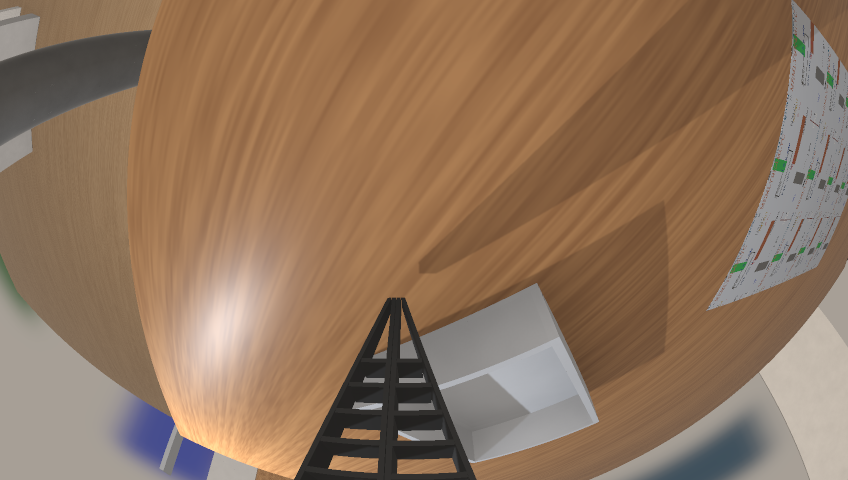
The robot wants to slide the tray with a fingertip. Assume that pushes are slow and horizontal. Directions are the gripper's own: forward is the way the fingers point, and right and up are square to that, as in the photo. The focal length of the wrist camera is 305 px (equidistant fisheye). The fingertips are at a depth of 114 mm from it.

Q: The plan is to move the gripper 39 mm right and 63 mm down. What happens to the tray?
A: It slides along with almost no turn.
